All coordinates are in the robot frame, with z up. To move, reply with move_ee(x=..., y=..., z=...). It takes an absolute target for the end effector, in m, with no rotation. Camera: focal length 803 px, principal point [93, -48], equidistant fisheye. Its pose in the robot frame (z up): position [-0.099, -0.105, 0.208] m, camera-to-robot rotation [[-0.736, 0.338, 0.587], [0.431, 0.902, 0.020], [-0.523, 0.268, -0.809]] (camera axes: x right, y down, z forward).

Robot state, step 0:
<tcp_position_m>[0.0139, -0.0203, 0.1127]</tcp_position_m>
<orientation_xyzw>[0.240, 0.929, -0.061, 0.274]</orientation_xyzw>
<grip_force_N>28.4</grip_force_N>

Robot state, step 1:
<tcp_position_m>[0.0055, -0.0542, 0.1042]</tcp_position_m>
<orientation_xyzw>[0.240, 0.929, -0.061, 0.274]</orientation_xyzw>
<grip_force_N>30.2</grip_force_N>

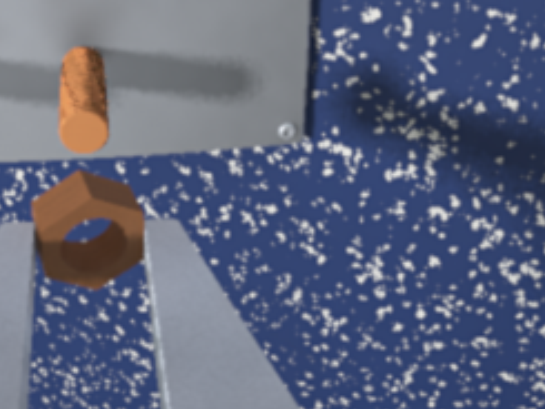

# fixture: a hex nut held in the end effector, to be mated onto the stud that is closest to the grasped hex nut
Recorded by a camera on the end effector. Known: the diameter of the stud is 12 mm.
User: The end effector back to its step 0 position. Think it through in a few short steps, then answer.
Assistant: Now at [0.0055, -0.0542, 0.1042]
Move by [0.0084, 0.0339, 0.0085]
x: 0.0055 + 0.0084 = 0.0139
y: -0.0542 + 0.0339 = -0.0203
z: 0.1042 + 0.0085 = 0.1127
Final answer: move_ee(x=0.0139, y=-0.0203, z=0.1127)
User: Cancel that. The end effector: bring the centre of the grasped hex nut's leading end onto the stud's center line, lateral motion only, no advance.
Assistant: move_ee(x=0.0050, y=-0.0539, z=0.1038)
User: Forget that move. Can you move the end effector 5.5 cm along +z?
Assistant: move_ee(x=0.0055, y=-0.0542, z=0.1592)
